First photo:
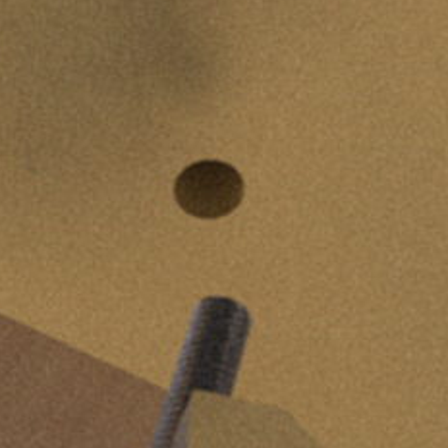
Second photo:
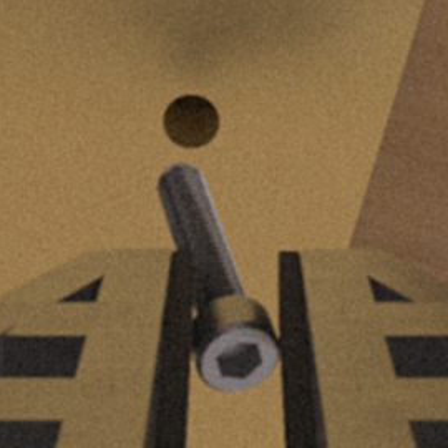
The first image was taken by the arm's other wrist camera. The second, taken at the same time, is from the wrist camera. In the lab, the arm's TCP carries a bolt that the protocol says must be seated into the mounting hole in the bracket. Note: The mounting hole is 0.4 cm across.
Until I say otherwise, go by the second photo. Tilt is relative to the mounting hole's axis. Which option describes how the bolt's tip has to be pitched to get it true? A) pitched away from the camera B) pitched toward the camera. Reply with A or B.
A
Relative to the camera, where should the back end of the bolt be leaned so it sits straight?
Toward the camera
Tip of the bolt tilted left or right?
Left
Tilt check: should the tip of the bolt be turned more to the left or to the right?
right
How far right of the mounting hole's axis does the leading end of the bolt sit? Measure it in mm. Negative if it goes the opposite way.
0
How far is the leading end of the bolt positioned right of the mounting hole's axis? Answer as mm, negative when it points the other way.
0
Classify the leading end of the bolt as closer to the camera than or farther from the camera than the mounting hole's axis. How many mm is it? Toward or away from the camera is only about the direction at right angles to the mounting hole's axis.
0 mm
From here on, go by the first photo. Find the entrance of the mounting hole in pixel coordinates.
[209, 189]
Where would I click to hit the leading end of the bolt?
[223, 314]
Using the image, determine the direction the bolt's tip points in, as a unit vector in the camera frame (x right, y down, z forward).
[0.20, -0.54, 0.82]
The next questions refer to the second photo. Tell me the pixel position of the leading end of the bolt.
[179, 182]
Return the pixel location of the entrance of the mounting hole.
[191, 121]
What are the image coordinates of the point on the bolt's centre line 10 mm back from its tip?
[213, 282]
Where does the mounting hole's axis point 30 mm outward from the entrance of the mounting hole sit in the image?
[175, 331]
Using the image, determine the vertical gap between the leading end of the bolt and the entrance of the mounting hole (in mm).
11
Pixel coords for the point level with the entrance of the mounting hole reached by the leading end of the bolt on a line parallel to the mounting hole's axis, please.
[185, 117]
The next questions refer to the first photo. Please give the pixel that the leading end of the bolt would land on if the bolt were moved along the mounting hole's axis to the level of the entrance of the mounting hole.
[216, 184]
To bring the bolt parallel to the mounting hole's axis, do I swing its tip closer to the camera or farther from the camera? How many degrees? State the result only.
8° farther
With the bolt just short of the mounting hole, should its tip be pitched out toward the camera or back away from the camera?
Back away from the camera
